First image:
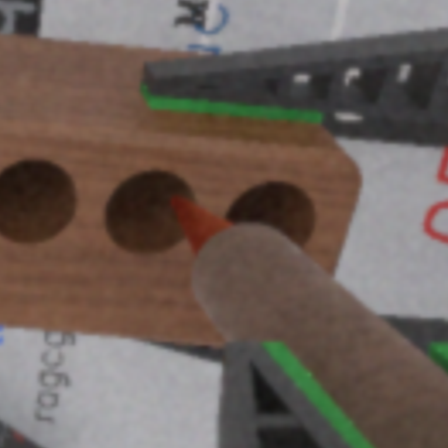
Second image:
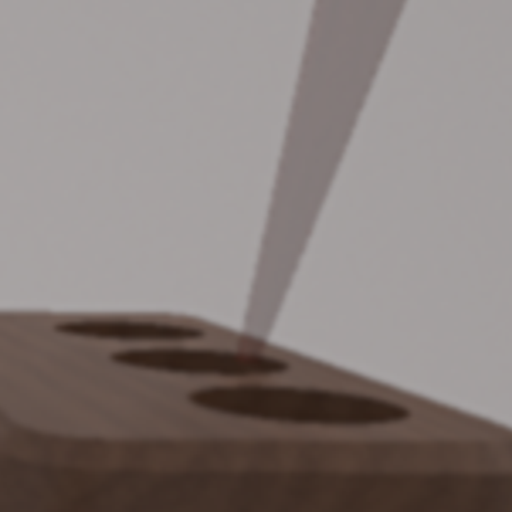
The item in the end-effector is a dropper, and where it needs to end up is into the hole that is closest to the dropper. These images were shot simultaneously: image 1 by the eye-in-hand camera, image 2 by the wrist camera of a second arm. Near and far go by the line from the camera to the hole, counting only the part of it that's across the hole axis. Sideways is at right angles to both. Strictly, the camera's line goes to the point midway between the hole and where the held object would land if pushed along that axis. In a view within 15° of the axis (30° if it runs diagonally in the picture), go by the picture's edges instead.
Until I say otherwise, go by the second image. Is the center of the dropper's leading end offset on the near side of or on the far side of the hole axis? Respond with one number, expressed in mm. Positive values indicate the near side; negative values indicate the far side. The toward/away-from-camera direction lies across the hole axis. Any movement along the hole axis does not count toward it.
2.7
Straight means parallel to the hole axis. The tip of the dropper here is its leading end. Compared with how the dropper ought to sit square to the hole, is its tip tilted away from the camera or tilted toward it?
Toward it
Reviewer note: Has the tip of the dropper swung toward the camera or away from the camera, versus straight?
The tip has swung 8° toward the camera.
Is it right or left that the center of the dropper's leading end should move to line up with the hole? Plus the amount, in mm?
Left, 4.5 mm
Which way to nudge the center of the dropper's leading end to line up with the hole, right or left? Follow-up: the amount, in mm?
Left, 4.5 mm
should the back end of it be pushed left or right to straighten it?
left
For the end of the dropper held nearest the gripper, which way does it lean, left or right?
right
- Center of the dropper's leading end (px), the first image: (176, 200)
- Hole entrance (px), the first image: (150, 213)
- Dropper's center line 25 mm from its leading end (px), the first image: (203, 230)
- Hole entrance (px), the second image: (197, 361)
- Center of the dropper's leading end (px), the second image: (246, 362)
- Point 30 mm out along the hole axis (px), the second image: (241, 44)
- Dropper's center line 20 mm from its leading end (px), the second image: (311, 152)
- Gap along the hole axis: 0.6 mm
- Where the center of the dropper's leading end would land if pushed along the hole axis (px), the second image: (245, 368)
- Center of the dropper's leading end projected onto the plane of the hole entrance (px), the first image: (176, 199)
